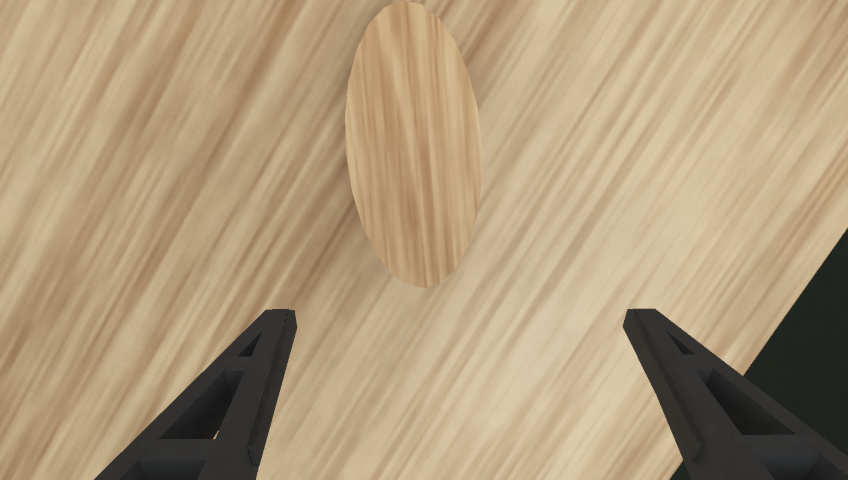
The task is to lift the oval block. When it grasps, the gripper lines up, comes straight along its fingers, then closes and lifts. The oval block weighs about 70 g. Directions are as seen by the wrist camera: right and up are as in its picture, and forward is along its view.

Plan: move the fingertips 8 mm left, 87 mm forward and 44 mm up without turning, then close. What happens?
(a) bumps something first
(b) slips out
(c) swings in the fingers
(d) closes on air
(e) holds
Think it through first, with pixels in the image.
Open fingertips: [331, 164] and [514, 165]
Their height above the table: 25 mm
Way in: clear.
The fingers overlap it by 6 mm from their tips.
Width at the pads: 48 mm
Once gripped, the pads press on it about 5° from head-on.
Weight: about 70 g
Center of mass: [414, 151]
The pads can hold that.
Answer: e

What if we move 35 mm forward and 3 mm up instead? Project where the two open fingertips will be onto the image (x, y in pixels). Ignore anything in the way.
[327, 289] and [575, 288]

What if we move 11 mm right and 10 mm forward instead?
[354, 311] and [653, 310]

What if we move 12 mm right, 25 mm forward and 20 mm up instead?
[365, 224] and [631, 224]

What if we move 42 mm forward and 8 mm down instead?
[332, 324] and [568, 323]
